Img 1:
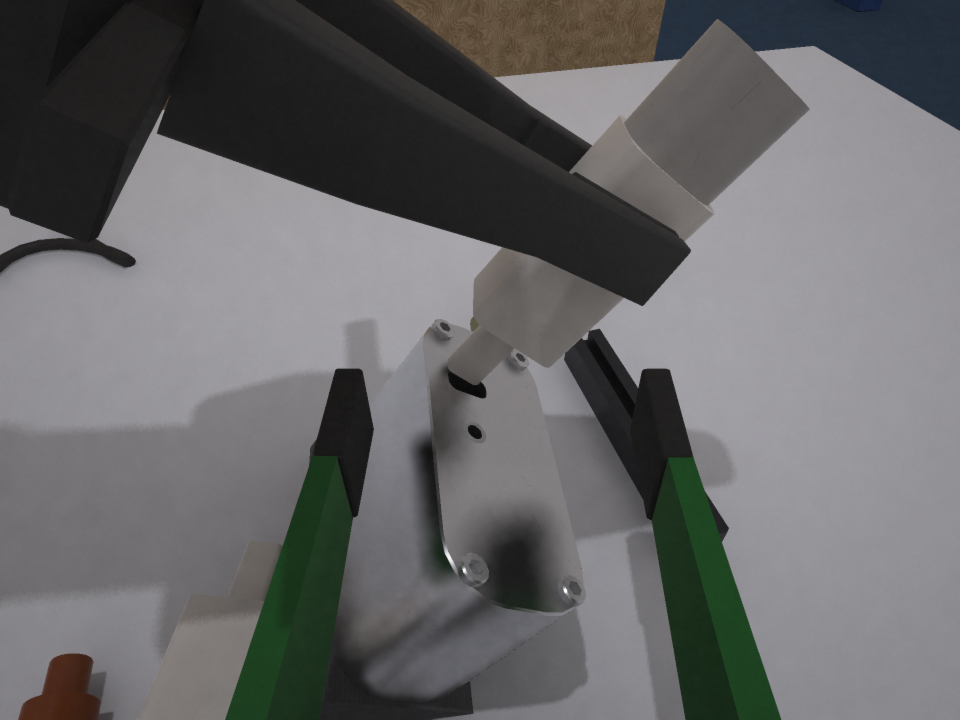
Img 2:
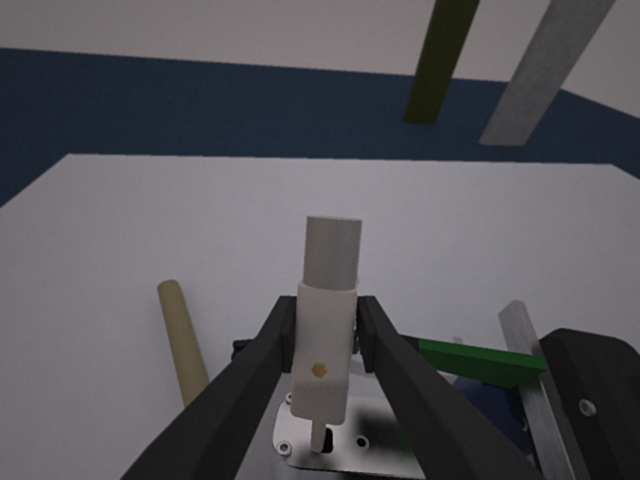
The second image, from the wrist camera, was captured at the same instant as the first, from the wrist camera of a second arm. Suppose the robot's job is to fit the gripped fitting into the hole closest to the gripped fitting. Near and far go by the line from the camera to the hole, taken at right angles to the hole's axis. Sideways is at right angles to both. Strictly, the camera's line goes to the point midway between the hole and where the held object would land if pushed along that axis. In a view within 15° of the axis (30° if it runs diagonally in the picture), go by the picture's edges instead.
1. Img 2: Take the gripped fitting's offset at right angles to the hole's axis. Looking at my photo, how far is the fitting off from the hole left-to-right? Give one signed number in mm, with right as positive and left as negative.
-2.8 mm
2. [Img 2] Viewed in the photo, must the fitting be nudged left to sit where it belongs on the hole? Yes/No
No
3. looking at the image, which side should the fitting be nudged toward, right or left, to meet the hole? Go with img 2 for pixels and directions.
right
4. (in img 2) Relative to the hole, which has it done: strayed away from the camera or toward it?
toward
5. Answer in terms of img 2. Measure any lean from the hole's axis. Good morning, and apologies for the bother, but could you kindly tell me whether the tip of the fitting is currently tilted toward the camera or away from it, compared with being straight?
Toward
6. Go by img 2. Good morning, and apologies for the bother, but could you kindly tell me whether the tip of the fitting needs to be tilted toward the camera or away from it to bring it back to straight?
Away
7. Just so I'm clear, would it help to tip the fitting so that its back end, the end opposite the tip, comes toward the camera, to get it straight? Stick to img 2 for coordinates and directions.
Yes
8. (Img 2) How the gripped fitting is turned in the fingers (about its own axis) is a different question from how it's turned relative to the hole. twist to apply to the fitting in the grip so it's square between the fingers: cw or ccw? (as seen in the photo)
ccw
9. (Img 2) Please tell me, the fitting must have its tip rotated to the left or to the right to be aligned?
To the left.
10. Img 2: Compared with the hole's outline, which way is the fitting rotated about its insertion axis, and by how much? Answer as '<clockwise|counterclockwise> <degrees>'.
clockwise 11
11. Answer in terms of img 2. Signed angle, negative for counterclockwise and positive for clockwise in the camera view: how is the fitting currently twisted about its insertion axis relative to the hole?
11°
